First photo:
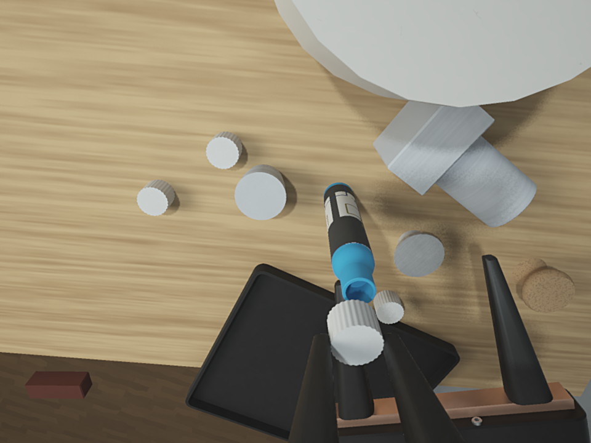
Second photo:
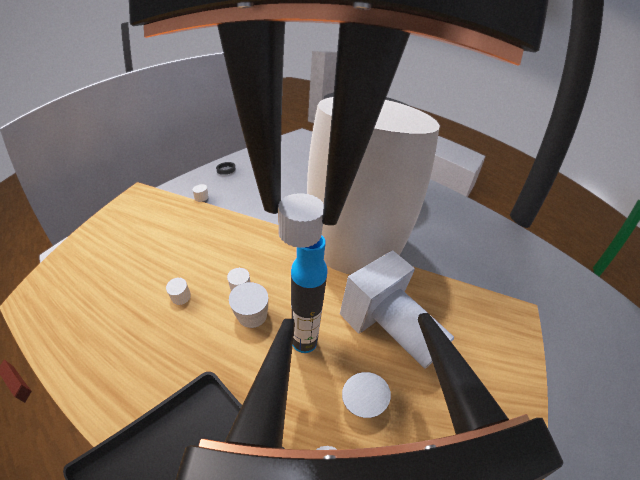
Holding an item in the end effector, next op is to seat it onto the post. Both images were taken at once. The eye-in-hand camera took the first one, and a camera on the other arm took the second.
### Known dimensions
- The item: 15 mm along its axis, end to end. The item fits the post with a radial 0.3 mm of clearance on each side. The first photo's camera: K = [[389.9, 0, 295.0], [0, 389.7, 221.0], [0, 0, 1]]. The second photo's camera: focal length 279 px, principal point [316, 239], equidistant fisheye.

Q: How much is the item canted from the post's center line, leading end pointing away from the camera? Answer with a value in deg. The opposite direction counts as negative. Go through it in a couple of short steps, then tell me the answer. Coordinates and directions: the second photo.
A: If it were straight, the item would be seen about 49° from end-on
It's seen about 48° from end-on
Its rear end leans 49 - 48 = 1° closer to the camera, so its leading end points farther from the camera
Answer: 1

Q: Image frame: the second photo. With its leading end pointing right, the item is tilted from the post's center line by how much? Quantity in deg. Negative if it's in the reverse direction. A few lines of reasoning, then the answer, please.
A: Leading end at [300, 232]
10 mm back along its center line: [301, 215]
If it were straight, that would be at [300, 215]
The difference has a component of 0.5 px right
At about 2.27 px/mm, that's 0.5 / 2.27 = 0.2 mm
Its rear end leans asin(0.2 / 10) = 1° that way, so its leading end points left
Answer: -1

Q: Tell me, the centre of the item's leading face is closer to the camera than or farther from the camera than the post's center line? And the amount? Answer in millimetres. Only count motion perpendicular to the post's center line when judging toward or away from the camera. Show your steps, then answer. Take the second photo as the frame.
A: The second photo: leading end at [300, 232], post at [311, 240]
The first photo: leading end at [351, 319], post at [359, 292]
Let g be the gap along the axis, d the offset away from the second photo's camera, and s the offset to the right in the second photo
s ≈ -5.6 mm
In the second photo it looks 3.5 mm out along the axis: 0.74 g + 0.67 d + 0.02 s = 3.5
In the first photo it looks 10.1 mm out along the axis: 0.6 g - 0.8 d - 0.03 s = 10.1
Solving: g = 9.6 mm, d = -5.2 mm
Answer: 5.2 mm closer
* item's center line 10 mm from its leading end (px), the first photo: [355, 336]
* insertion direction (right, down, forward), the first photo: [0.02, -0.43, 0.90]
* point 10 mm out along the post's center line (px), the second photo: [312, 225]
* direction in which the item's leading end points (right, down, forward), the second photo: [-0.09, 0.72, 0.69]
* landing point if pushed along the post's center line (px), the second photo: [299, 247]
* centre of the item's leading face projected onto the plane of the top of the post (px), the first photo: [349, 304]

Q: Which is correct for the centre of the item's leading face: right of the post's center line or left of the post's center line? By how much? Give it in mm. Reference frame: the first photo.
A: 5.3 mm left

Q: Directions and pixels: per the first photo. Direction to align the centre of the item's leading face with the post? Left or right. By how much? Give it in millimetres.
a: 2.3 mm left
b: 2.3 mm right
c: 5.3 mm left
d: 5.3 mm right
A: d
